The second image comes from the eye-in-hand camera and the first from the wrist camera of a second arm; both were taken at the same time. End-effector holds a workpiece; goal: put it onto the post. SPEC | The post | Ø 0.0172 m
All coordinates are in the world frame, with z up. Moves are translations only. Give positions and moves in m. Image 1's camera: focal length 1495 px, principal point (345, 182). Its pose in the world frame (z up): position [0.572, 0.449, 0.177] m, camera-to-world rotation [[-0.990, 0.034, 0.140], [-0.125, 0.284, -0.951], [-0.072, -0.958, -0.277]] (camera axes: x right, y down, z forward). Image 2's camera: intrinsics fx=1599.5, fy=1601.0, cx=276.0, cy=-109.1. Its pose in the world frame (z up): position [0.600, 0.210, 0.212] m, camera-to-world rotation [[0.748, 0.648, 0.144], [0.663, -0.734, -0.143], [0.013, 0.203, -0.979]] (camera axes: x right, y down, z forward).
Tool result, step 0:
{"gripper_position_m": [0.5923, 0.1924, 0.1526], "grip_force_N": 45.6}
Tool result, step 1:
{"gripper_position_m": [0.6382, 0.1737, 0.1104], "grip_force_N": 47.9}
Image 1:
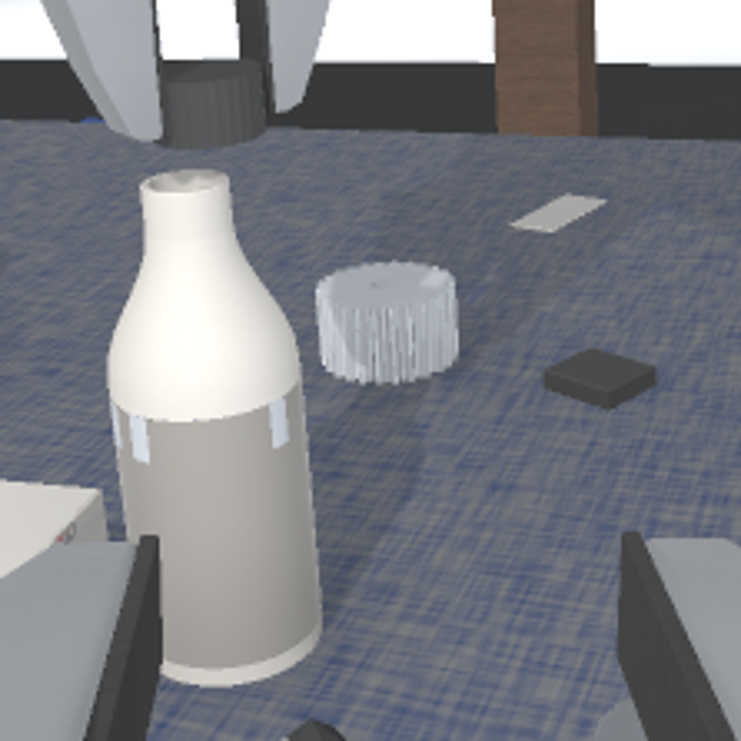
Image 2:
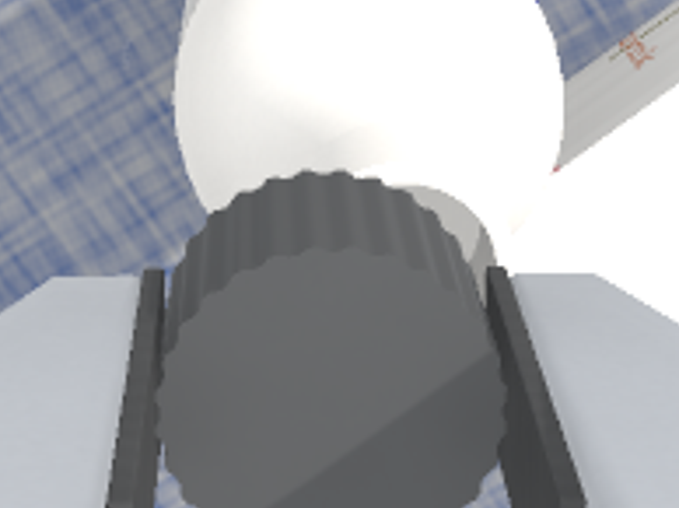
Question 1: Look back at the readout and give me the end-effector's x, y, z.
[0.6382, 0.1737, 0.1104]
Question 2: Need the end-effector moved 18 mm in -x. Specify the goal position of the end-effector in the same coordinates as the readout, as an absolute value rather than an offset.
[0.6202, 0.1737, 0.1104]
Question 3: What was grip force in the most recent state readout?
47.9 N
